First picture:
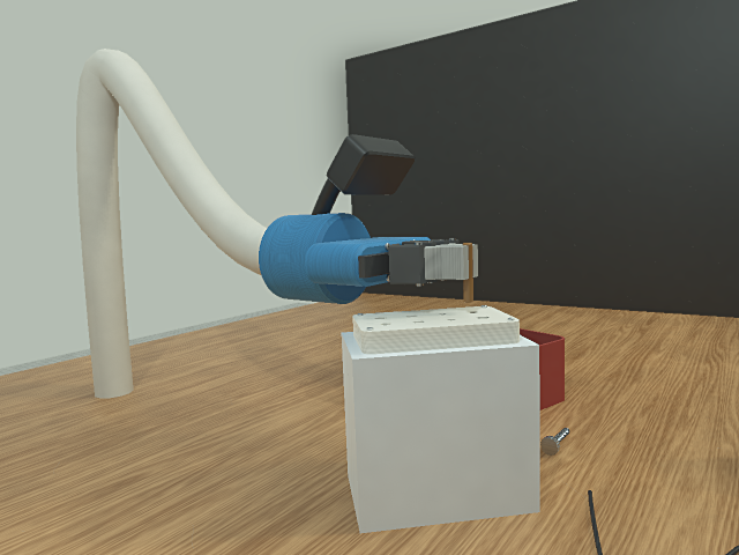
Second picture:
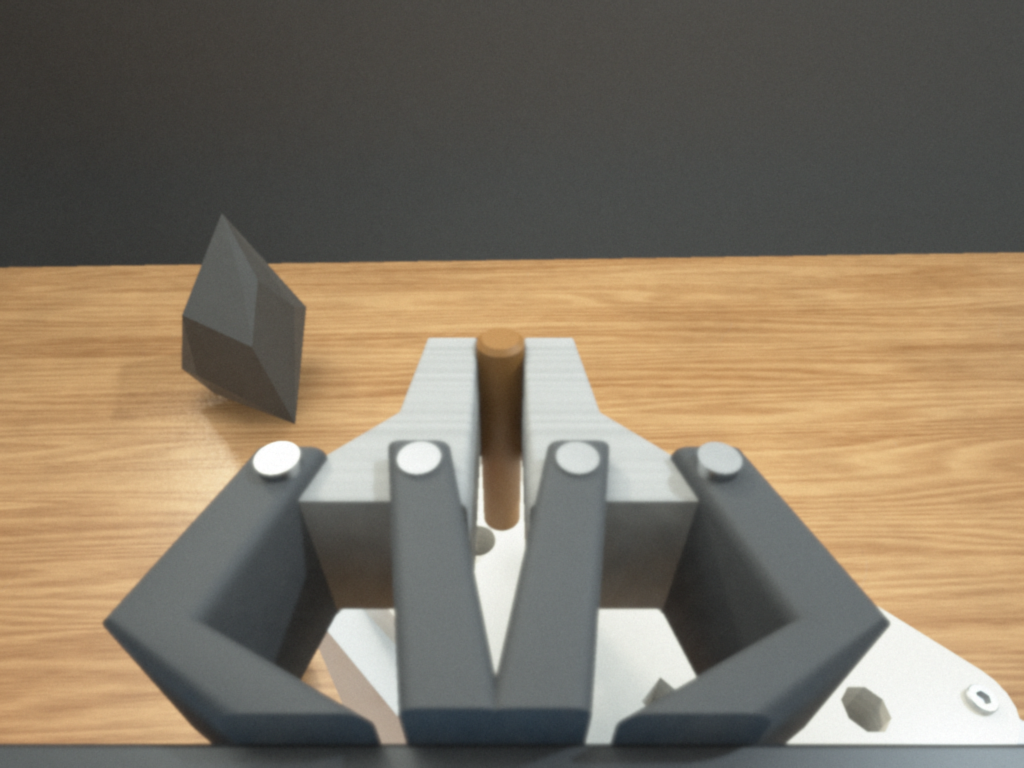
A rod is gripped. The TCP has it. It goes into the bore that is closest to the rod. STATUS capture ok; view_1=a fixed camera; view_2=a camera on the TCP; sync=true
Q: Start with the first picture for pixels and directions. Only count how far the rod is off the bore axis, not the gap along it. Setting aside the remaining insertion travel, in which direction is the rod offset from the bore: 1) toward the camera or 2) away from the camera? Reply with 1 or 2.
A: 1
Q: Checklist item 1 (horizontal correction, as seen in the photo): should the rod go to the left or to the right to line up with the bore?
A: Right
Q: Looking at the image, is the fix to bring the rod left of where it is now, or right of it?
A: The fix is to bring it right.
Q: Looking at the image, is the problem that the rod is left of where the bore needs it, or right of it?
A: It's left of it.
